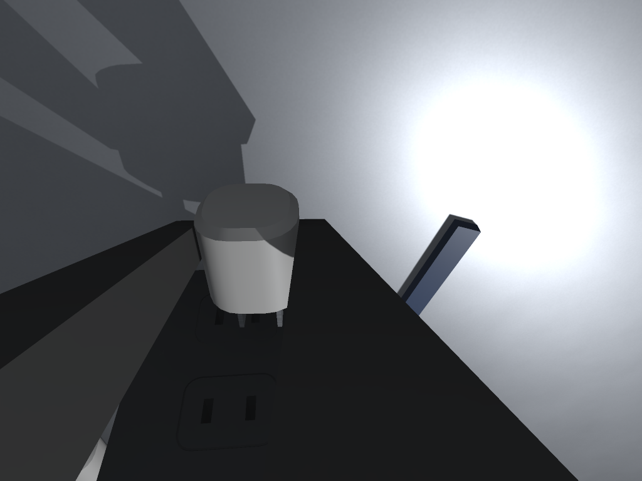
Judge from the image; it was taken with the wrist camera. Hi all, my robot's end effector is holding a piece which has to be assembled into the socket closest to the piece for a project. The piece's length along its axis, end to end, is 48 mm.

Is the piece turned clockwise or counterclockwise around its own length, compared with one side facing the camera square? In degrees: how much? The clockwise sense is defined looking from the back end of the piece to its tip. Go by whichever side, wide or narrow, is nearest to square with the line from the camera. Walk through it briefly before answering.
Across its tip, its midline runs from (241, 320) to (282, 319)
Square to the camera, that would run from (240, 323) to (282, 317)
So it's rolled about 10° clockwise
Final answer: Clockwise, 10 degrees
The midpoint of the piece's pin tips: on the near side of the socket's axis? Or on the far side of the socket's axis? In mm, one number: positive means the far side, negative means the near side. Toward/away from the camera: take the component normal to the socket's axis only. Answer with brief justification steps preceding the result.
Tip at (261, 320), socket at (237, 315)
Gap along the axis ≈ 3.9 mm
Pushed straight in, it lands at (262, 327)
Its miss has a component of 16.9 px to the near side
Scale that way ≈ 2.21 px/mm
Offset = 16.9 / 2.21 = 7.6 mm
Final answer: -7.6
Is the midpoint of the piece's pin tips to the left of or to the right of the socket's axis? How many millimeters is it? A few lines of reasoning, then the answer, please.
Tip at (261, 320), socket at (237, 315)
Gap along the axis ≈ 3.9 mm
Pushed straight in, it lands at (262, 327)
Its miss has a component of 22.6 px right
Scale that way ≈ 2.89 px/mm
Offset = 22.6 / 2.89 = 7.8 mm
Final answer: Right, 7.8 mm
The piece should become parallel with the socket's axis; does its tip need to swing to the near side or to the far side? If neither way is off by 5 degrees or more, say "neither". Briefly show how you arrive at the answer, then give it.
Tip at (261, 320)
30 mm back along its center line: (253, 254)
If it were straight, that would be at (253, 255)
The difference has a component of 1.5 px to the far side
At about 2.25 px/mm, that's 1.5 / 2.25 = 0.7 mm
Its back end leans asin(0.7 / 30) = 1° that way, so its tip points to the near side
Final answer: neither
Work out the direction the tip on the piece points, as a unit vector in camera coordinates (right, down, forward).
[0.00, 0.77, 0.63]
